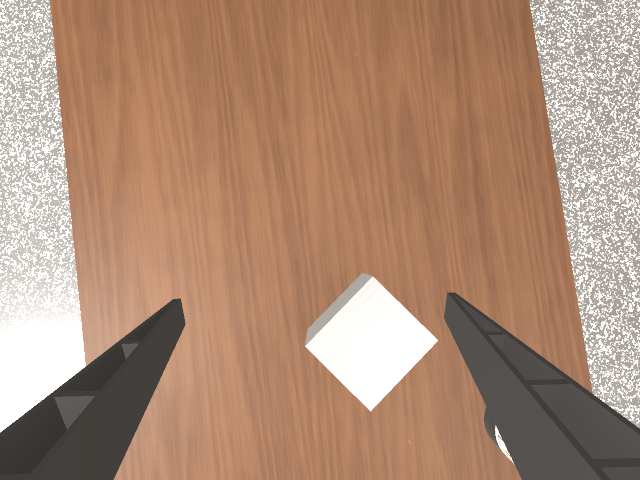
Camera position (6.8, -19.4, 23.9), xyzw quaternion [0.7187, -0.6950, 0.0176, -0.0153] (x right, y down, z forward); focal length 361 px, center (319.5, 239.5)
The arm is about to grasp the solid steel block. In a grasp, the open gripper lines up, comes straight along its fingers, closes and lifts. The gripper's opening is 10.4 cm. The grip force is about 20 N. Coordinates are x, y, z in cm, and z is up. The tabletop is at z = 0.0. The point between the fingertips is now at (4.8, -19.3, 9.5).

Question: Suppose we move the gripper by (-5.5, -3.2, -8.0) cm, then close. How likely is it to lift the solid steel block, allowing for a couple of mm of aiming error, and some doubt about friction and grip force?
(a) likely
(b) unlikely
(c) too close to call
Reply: b

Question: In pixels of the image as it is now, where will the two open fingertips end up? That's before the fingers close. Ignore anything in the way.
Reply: (279, 384) and (449, 380)

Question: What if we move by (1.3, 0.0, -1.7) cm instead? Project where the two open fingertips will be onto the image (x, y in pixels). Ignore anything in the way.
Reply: (199, 277) and (432, 271)

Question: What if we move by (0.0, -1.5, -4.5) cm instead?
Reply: (243, 299) and (443, 294)

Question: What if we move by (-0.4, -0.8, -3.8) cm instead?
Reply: (228, 308) and (435, 303)

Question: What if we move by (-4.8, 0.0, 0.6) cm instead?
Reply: (170, 443) and (449, 436)
